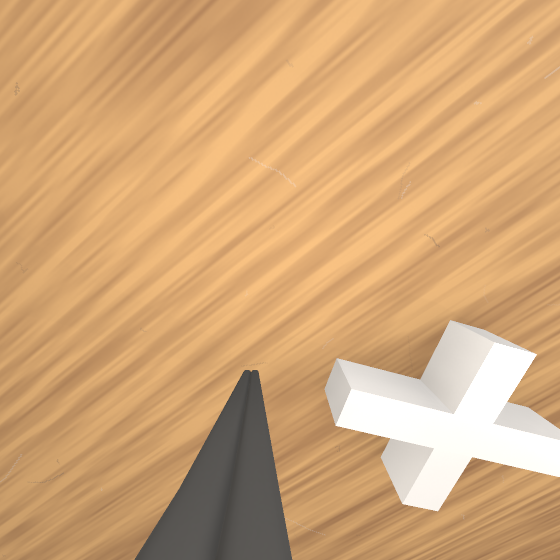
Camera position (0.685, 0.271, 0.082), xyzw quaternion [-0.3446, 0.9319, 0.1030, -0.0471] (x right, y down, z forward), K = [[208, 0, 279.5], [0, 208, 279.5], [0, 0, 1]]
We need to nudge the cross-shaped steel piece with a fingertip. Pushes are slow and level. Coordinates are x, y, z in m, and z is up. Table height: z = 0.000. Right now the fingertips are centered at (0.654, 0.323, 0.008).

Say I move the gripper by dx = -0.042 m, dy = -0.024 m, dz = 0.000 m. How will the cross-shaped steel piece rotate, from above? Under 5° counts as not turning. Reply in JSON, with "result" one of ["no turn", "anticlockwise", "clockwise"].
{"result": "no turn"}

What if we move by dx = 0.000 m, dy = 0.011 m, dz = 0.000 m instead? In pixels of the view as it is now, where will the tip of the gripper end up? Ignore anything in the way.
(234, 400)

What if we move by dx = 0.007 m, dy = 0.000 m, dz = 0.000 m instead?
(237, 372)
